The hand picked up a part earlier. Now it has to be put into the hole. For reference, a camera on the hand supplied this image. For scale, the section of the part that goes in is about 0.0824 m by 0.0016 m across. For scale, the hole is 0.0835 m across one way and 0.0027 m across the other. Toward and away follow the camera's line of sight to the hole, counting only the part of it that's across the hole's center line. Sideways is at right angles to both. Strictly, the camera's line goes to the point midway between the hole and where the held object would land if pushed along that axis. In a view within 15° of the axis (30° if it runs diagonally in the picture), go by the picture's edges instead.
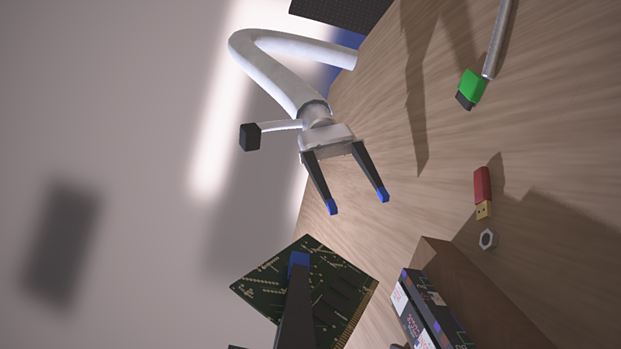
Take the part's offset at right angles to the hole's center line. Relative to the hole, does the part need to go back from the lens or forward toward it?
Back from the lens, 10.9 mm.
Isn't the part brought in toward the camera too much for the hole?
Yes
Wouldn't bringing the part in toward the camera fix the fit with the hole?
No
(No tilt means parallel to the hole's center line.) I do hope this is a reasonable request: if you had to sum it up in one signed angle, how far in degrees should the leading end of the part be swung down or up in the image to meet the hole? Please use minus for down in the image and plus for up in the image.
+26°
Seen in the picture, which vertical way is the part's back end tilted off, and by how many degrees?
Up, 26°
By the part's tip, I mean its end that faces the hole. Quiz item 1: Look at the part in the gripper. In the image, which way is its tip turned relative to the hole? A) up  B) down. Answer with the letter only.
B
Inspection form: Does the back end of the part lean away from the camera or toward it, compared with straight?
The back end leans 15° away from the camera.
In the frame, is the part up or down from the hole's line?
It's down from the line in the frame.
